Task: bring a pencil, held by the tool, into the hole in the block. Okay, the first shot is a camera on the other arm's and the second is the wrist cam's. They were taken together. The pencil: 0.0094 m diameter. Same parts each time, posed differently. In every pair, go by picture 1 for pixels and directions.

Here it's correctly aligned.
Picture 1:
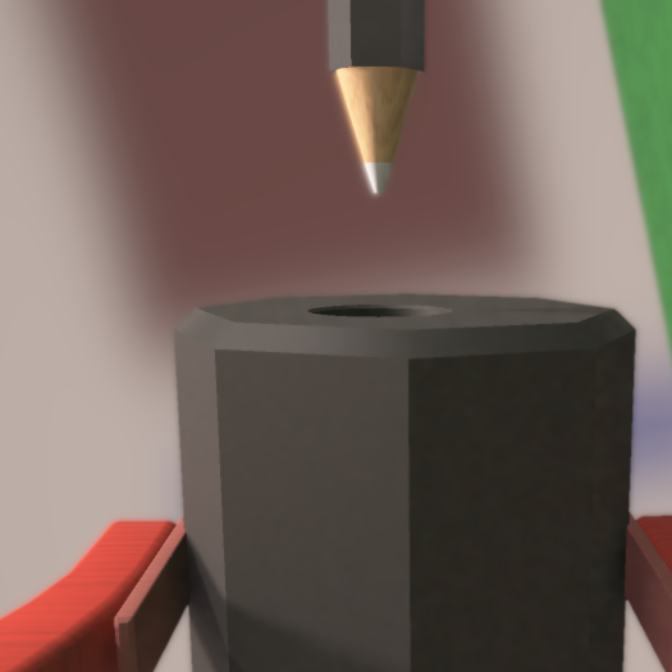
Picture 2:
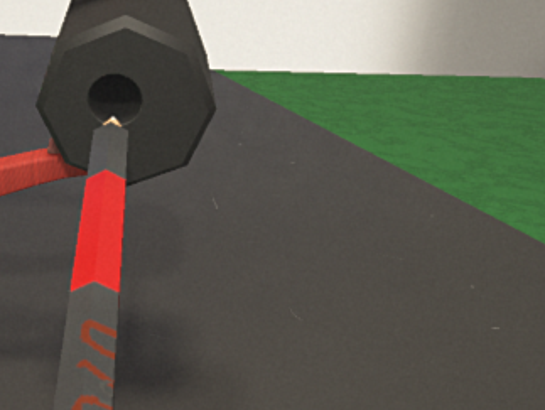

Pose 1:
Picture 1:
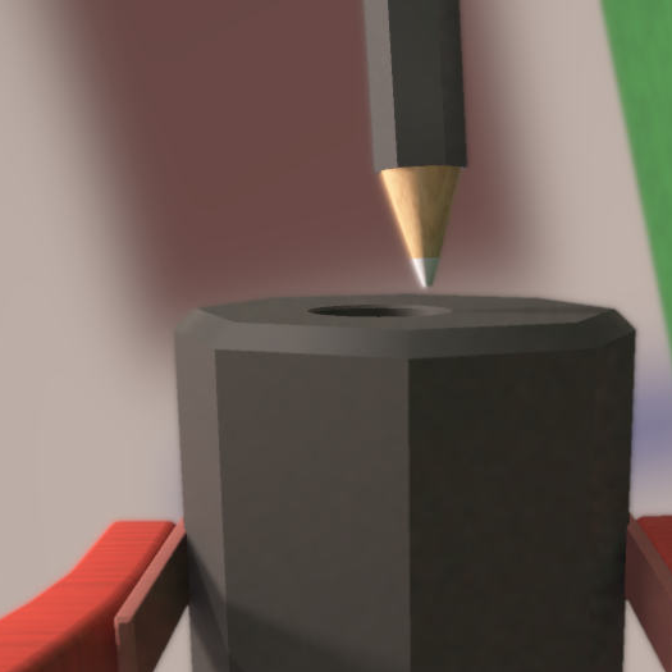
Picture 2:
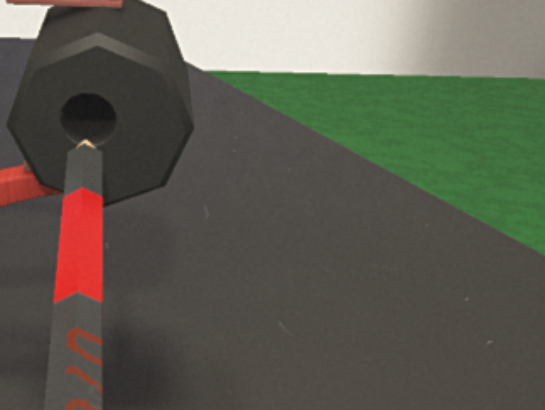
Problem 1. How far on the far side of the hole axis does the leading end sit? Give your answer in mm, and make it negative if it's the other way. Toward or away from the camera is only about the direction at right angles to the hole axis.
-1
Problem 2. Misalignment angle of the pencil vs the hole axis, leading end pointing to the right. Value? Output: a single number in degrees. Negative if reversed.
3

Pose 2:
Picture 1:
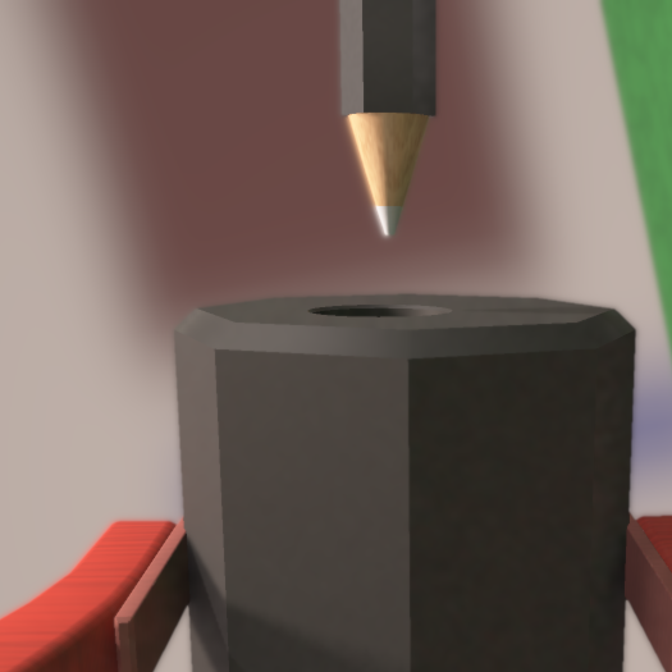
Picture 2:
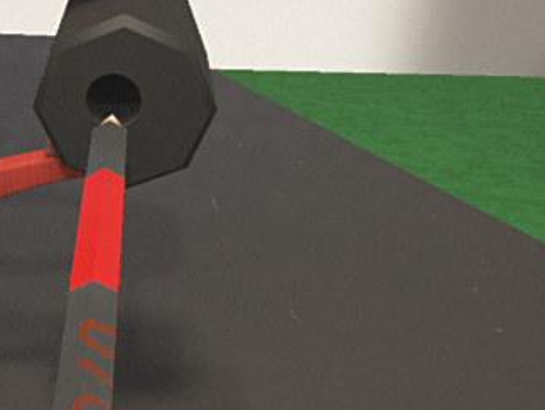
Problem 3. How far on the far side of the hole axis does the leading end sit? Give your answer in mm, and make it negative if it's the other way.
0
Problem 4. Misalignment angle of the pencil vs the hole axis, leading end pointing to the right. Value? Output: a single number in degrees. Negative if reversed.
0
